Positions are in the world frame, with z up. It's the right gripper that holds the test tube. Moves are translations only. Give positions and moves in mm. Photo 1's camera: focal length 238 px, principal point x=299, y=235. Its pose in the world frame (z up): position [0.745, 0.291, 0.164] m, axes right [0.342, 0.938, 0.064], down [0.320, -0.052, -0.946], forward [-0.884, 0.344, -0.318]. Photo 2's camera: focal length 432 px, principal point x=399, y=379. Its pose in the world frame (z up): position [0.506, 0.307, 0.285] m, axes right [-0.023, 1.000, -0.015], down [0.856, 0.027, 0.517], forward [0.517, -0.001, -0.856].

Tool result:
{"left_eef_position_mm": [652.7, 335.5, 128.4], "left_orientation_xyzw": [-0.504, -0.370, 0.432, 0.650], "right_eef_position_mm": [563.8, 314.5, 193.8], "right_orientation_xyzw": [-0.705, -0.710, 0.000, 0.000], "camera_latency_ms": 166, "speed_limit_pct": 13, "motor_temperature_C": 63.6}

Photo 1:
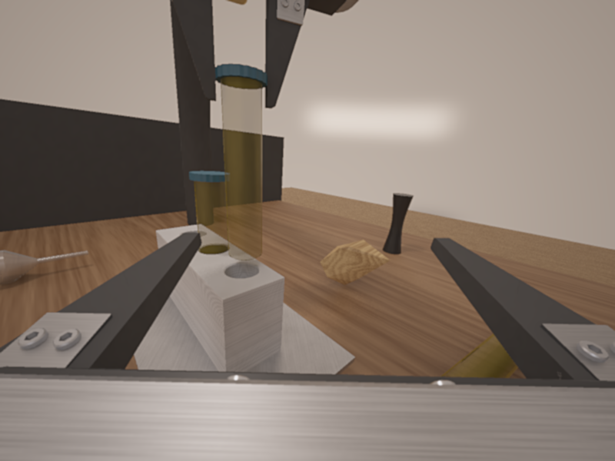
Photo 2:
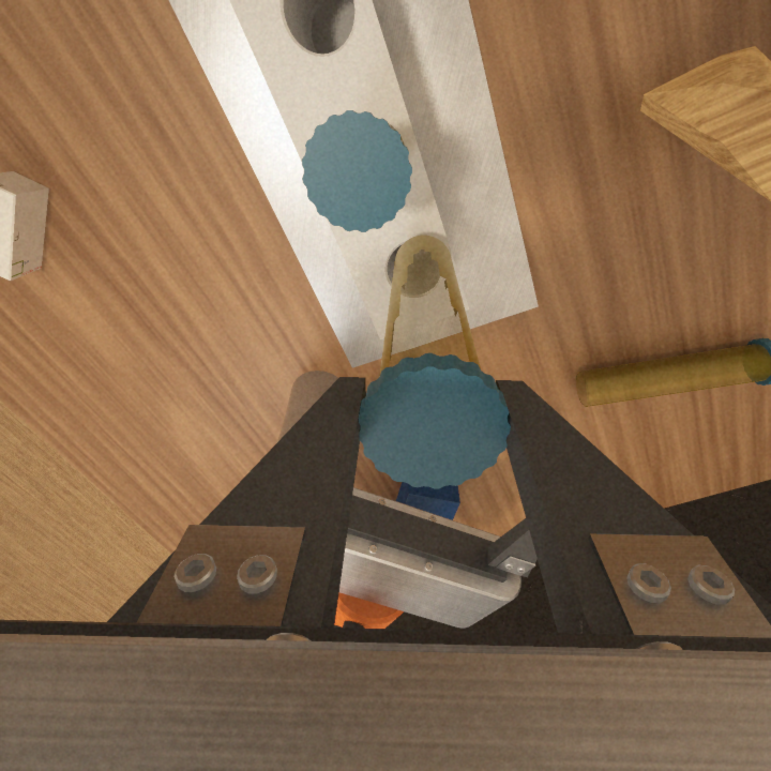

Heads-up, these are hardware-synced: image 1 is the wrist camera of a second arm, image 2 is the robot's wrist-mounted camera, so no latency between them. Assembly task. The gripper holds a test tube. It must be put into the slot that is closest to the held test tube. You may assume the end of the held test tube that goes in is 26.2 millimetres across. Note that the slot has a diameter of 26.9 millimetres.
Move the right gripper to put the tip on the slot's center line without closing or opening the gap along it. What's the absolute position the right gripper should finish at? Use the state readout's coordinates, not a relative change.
[570.1, 310.8, 193.8]
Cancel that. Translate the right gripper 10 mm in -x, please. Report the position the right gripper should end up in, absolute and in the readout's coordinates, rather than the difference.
[553.8, 314.5, 193.8]
